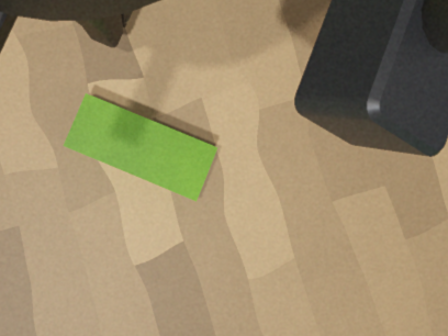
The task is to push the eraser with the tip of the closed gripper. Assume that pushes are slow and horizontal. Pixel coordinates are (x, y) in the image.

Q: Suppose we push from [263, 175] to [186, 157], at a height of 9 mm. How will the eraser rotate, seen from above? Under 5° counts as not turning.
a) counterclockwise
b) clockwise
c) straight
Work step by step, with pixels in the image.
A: In the image, it goes mostly left.
The center of mass is at [140, 147].
The push's line passes through the center of mass.
Pushing left, through the center of mass, slides it with almost no turn.
Answer: c
